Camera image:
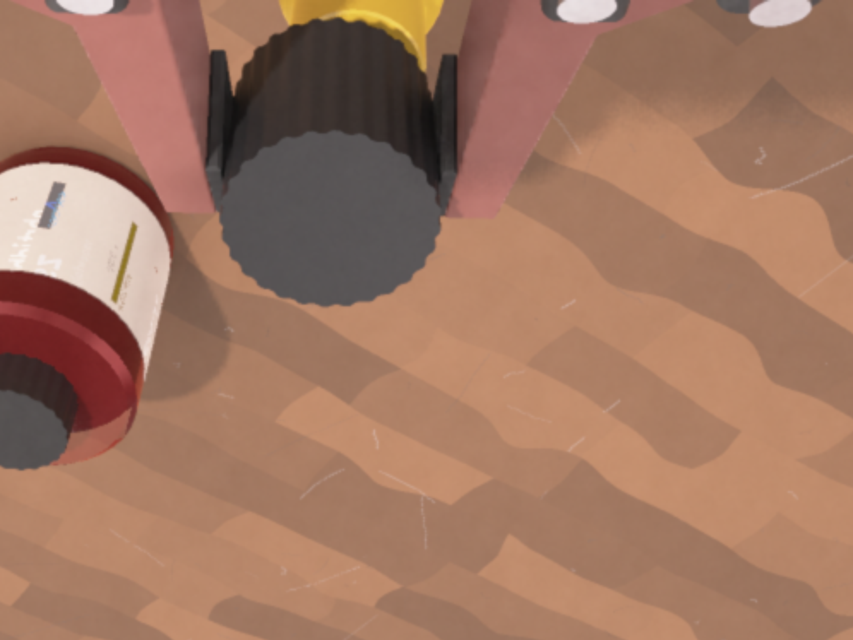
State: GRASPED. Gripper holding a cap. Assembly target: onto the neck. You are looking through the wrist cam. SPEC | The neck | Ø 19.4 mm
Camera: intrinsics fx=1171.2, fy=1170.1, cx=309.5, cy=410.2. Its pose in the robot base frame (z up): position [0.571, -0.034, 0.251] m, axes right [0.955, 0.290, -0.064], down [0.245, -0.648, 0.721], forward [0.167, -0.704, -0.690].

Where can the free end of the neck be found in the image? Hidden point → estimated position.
(354, 77)
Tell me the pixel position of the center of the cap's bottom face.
(332, 108)
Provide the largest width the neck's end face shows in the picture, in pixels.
142
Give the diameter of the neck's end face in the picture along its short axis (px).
127
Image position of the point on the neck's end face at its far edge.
(348, 138)
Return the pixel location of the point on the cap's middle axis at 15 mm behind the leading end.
(331, 177)
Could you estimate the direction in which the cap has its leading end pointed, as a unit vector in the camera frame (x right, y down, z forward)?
[0.03, -0.74, 0.68]
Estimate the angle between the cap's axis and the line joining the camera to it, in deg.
33
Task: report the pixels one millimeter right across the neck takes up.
7.4
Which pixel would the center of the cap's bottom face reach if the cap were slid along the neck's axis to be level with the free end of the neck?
(335, 73)
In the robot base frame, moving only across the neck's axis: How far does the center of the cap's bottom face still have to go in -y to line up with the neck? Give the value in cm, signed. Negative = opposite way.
-0.01
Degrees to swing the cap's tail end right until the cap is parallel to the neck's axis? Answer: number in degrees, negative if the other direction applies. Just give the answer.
-2
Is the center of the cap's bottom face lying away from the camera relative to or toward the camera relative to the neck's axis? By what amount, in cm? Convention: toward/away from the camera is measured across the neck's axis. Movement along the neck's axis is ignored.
0.05 cm toward
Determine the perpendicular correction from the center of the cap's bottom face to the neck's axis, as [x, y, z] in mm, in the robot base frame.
[2.6, 0.1, 0.0]
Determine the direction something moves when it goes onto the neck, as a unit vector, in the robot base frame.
[0.00, 0.00, -1.00]
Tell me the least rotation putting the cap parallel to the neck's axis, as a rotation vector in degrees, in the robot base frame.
[0, -2, 0]
